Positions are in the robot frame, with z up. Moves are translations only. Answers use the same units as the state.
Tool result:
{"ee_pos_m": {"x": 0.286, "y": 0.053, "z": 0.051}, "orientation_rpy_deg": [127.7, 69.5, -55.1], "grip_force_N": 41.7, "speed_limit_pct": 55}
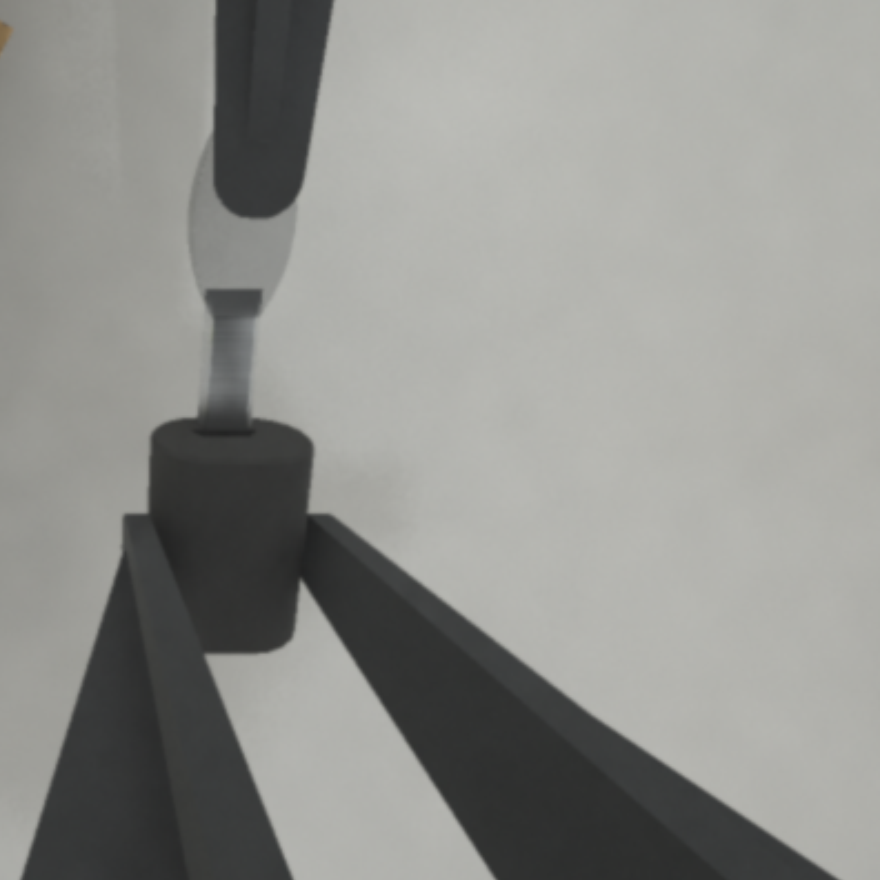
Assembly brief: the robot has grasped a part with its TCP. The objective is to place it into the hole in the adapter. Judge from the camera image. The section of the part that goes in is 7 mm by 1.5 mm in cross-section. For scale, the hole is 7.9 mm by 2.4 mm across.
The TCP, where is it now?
{"x": 0.286, "y": 0.053, "z": 0.051}
